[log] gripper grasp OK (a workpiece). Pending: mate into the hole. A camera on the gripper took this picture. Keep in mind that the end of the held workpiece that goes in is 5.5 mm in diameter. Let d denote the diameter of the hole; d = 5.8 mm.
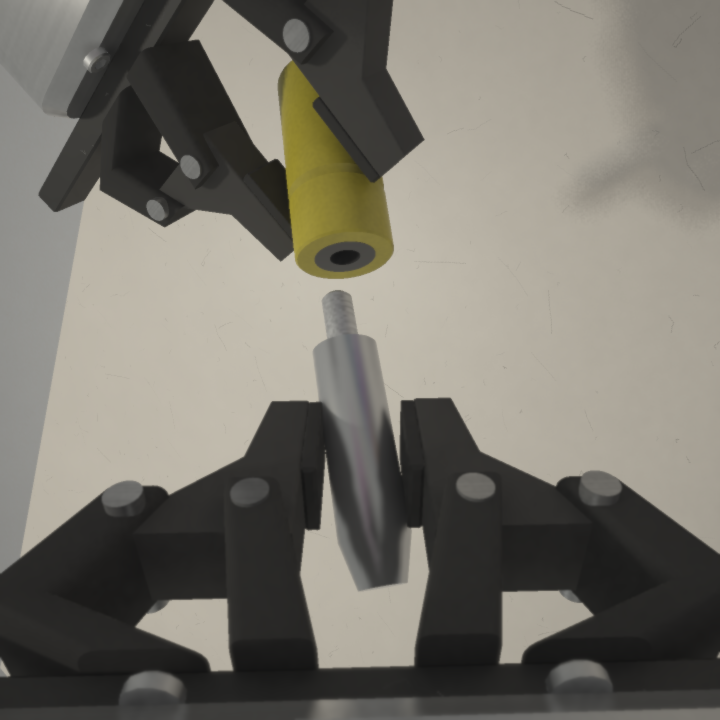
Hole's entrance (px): (345, 257)
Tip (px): (336, 295)
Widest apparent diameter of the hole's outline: 31 px
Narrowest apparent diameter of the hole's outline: 15 px
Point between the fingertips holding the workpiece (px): (361, 428)
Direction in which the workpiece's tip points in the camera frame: [-0.16, -0.90, 0.42]
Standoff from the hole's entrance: 8.3 mm
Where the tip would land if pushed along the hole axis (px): (331, 255)

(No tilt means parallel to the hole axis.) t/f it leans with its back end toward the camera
true

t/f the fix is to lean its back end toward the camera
false

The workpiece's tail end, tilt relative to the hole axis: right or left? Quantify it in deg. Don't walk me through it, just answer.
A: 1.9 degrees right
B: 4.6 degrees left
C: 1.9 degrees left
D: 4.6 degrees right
A

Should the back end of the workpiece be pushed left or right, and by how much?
Left, 1.9°

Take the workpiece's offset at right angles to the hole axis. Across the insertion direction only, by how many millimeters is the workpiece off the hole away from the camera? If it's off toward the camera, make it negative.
-1.4 mm

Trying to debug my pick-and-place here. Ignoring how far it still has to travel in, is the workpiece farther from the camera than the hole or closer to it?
Closer
